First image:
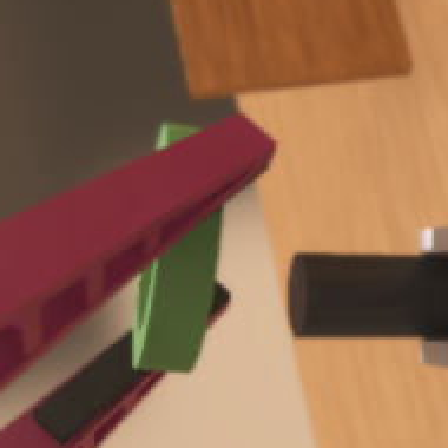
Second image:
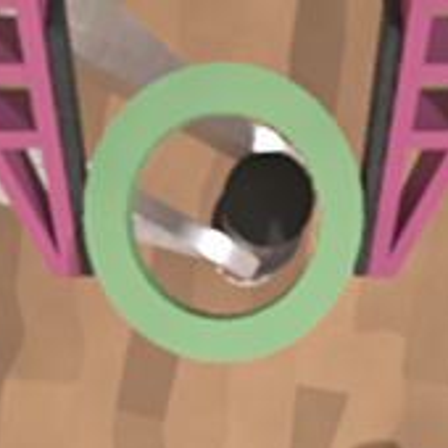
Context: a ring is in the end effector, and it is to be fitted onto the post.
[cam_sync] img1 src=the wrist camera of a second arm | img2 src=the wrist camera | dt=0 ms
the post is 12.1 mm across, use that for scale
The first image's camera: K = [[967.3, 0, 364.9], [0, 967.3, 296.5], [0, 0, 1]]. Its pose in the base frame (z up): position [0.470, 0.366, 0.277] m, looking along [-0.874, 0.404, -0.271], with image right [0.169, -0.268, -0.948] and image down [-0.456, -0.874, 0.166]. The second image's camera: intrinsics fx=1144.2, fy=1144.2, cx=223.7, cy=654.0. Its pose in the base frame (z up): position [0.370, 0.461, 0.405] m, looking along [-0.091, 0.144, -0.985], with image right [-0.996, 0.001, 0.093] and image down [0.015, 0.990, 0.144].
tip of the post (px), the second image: (268, 199)
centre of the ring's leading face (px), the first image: (202, 253)
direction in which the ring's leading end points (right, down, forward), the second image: [0.05, -0.38, 0.93]
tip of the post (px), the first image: (296, 295)
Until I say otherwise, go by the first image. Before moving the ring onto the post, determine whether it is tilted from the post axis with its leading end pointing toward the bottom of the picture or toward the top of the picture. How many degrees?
down, 6.1°
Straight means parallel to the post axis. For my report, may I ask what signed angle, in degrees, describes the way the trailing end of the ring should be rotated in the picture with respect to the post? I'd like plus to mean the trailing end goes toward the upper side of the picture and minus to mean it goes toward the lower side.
-6.1°
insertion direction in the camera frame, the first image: [0.96, 0.01, 0.29]
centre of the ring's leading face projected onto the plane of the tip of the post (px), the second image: (225, 225)
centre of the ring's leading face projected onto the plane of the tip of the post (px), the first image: (302, 255)
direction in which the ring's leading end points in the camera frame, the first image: [0.95, 0.11, 0.29]
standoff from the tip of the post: 0.0135 m
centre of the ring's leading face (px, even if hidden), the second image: (225, 217)
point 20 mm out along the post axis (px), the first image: (150, 294)
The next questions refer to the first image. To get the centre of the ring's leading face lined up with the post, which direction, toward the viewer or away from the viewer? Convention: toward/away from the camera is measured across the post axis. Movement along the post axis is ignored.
away
